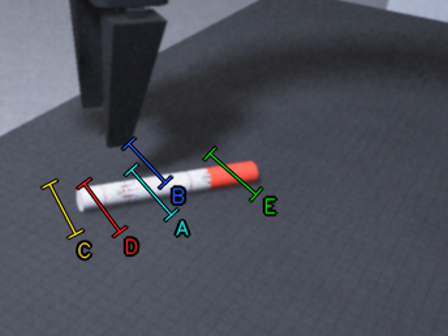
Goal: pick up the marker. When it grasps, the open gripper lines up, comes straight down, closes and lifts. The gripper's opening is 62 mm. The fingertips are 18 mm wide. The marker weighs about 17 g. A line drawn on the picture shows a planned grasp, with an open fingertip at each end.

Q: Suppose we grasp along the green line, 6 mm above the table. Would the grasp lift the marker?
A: Yes.
